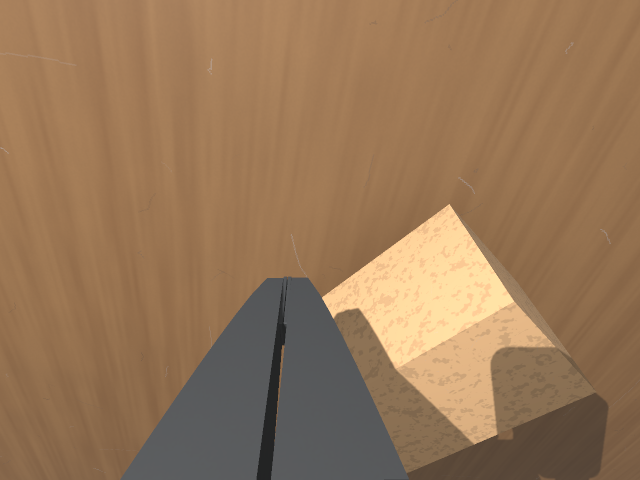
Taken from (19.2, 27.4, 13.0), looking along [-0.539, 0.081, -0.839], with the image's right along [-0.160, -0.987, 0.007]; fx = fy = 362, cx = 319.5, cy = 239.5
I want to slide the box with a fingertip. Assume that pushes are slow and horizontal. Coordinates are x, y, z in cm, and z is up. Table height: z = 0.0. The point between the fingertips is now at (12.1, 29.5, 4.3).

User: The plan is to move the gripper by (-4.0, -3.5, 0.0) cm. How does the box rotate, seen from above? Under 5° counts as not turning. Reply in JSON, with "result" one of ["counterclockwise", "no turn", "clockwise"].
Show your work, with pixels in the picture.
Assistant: The push goes from (288, 287) to (405, 358).
In the picture, it goes mostly right.
The center of mass is at (422, 343). Projected to the push's height, it's at (431, 373).
The push's line passes through the center of mass.
Pushing right, through the center of mass, slides it with almost no turn.
Answer: {"result": "no turn"}
